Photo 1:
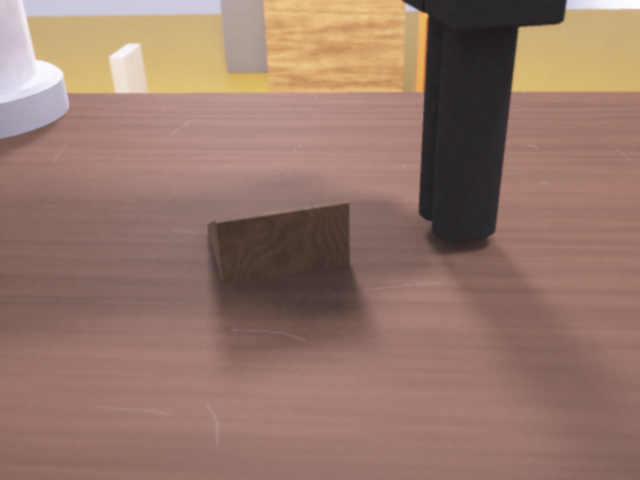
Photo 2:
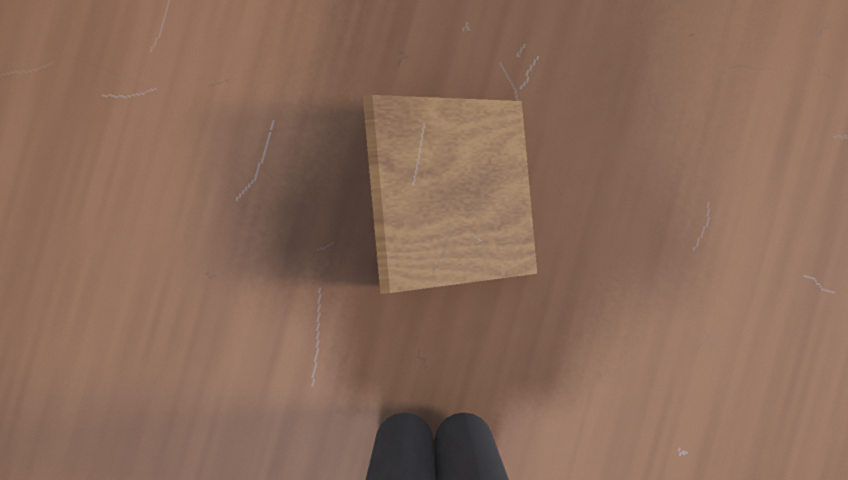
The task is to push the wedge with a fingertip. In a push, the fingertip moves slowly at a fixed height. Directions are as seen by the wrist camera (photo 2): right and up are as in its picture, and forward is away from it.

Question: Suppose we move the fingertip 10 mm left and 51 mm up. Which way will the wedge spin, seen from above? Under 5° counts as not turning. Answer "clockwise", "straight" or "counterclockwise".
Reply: clockwise

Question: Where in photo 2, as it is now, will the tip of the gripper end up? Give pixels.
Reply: (391, 240)

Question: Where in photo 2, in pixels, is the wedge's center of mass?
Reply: (435, 194)

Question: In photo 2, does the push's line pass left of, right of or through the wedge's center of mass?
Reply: Left of it
